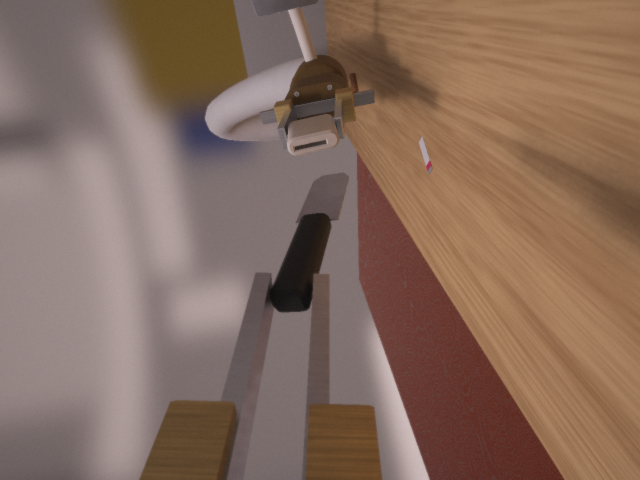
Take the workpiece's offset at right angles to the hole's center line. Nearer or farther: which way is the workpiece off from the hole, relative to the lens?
Farther
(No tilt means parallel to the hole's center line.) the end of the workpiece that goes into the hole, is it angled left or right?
right
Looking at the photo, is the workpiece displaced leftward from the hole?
No
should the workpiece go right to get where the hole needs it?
no
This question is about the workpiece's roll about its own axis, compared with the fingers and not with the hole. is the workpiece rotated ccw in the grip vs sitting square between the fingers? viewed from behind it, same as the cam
yes
